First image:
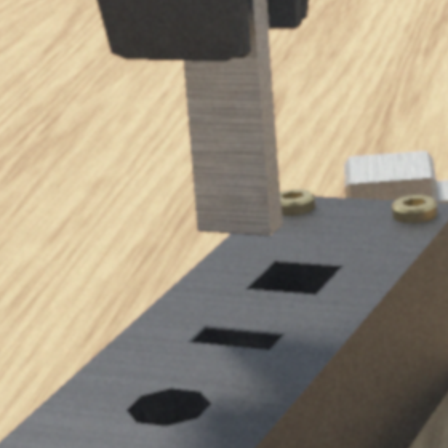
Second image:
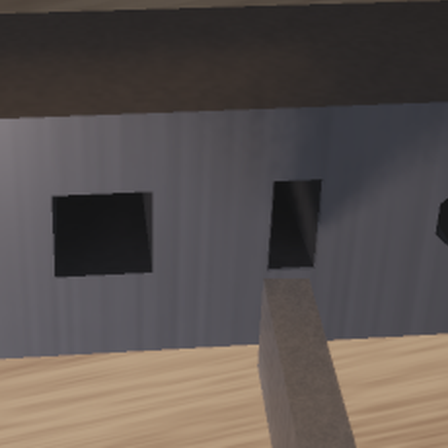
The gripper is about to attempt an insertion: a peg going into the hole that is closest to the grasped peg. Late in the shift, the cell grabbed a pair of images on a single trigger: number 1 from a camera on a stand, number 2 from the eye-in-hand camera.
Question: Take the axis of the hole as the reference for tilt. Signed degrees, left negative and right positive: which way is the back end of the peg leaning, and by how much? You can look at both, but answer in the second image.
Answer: -3.5°
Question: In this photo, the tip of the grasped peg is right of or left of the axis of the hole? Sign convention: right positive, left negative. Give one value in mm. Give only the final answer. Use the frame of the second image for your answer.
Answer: -4.2
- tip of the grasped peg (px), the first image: (240, 229)
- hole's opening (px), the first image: (236, 337)
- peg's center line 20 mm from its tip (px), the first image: (228, 78)
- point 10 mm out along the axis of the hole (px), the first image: (228, 265)
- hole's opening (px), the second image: (294, 226)
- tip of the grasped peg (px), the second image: (282, 321)
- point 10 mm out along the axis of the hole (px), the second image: (320, 293)
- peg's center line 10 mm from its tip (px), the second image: (303, 415)
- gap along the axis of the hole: 13.2 mm
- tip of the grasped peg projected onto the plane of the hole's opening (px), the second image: (253, 228)
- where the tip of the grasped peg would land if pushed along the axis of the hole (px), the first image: (249, 323)
